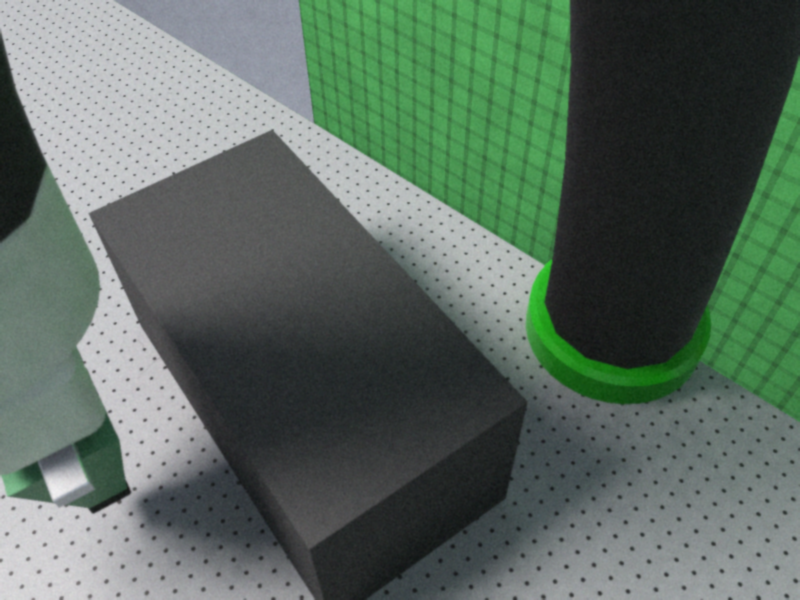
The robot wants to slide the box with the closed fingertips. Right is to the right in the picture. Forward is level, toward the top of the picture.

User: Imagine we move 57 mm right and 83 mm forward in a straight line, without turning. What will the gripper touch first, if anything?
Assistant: The box
